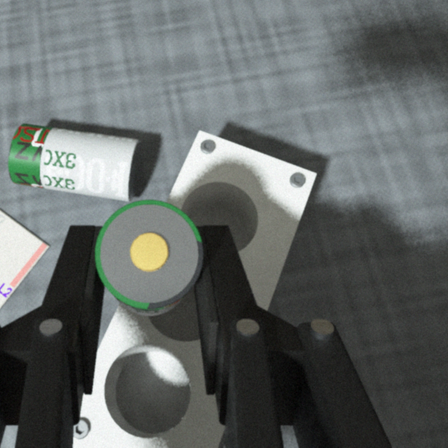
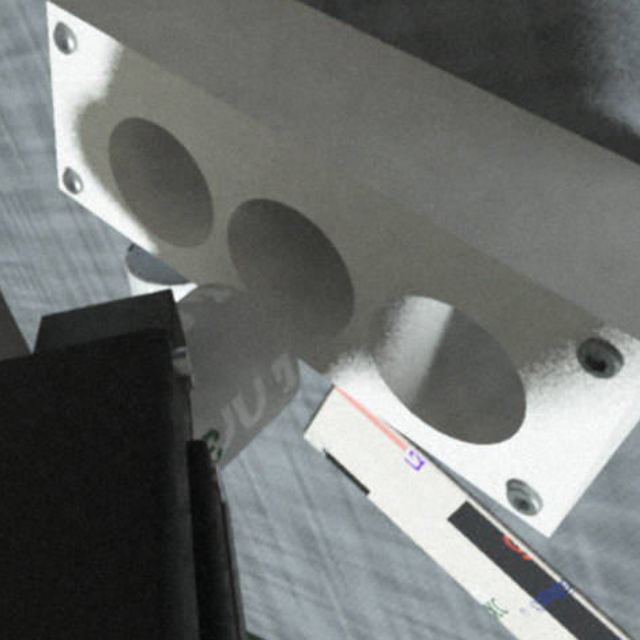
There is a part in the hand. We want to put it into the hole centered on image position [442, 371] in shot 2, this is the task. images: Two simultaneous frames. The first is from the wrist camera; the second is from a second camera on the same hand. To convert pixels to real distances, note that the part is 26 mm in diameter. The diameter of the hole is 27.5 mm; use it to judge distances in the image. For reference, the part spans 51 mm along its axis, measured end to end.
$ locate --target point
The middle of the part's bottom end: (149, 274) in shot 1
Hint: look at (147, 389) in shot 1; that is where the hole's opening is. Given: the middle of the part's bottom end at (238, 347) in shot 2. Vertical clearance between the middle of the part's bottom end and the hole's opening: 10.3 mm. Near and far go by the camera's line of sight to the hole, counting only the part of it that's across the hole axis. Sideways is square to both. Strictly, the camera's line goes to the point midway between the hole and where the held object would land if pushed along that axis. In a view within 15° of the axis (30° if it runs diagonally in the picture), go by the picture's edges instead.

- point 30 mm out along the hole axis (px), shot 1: (139, 386)
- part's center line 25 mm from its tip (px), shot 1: (149, 264)
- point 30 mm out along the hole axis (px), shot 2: (324, 492)
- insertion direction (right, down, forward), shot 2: [0.71, -0.49, 0.51]
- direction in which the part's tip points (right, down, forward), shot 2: [0.65, -0.44, 0.61]
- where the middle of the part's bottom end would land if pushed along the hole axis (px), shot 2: (275, 316)
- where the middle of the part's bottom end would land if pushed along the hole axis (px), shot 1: (151, 280)

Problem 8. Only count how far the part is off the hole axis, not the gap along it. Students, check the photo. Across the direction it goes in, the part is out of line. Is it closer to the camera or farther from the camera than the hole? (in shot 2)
Farther

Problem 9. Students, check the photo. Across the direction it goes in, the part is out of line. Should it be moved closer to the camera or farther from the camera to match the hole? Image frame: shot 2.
Closer

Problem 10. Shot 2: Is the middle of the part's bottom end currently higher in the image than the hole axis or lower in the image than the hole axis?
higher

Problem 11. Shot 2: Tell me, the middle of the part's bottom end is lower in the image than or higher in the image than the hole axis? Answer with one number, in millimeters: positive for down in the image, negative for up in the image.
-25.0

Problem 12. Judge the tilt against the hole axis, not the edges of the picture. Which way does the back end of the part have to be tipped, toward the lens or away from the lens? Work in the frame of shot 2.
Away from the lens

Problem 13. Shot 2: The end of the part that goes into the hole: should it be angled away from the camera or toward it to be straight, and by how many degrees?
Toward the camera, 7°
